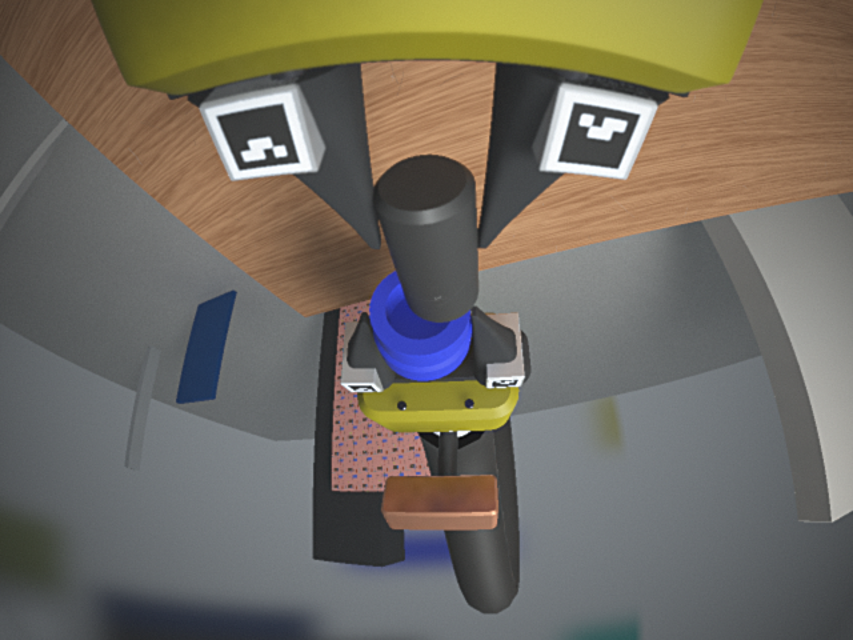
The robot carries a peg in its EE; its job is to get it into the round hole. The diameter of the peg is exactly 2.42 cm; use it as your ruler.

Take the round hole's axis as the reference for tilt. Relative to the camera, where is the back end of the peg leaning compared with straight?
Away from the camera
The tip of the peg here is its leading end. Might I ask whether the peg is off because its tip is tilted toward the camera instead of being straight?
Yes
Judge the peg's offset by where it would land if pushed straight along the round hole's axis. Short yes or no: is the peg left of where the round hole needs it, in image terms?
No
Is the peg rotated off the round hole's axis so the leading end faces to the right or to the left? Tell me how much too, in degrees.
right, 4 degrees
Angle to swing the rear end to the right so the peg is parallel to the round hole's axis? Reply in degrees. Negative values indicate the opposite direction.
4
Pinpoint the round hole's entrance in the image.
[419, 307]
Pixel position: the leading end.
[442, 292]
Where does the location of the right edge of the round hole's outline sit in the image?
[453, 304]
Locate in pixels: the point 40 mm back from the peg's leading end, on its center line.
[426, 204]
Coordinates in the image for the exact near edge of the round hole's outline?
[421, 339]
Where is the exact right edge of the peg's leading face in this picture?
[472, 288]
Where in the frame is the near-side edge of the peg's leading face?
[444, 319]
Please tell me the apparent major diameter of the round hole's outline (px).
69 px
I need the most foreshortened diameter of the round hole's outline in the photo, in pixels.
62 px
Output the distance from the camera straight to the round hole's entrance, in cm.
13.2 cm
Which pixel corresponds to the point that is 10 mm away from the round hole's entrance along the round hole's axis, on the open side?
[417, 293]
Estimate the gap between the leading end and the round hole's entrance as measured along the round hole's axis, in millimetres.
10.4 mm
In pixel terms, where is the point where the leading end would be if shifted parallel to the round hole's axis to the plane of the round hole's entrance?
[442, 306]
